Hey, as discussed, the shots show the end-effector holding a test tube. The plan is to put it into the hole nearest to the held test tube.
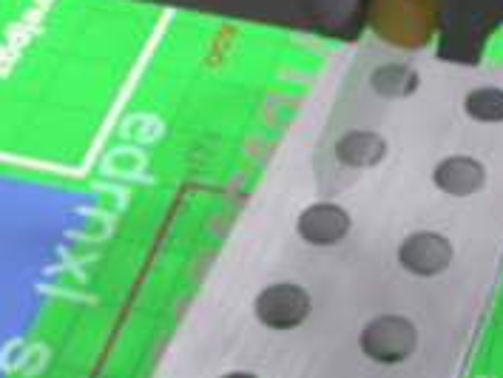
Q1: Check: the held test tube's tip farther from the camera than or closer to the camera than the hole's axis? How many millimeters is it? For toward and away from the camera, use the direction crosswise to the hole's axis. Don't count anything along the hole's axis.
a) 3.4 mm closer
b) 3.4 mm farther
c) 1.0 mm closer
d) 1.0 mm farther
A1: b
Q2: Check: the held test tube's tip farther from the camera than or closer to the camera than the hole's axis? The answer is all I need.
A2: Farther
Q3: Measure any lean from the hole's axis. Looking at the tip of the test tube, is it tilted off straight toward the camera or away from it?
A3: Toward
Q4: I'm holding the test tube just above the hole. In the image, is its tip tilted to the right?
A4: No
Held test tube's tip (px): [323, 195]
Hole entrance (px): [323, 223]
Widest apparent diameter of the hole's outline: 54 px
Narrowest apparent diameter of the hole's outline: 42 px
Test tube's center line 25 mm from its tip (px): [354, 126]
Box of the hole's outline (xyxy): [296, 202, 350, 245]
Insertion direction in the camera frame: [0.03, 0.59, 0.81]
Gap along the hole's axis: 7.6 mm
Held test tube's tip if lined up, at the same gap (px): [322, 205]
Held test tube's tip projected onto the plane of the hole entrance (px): [324, 213]
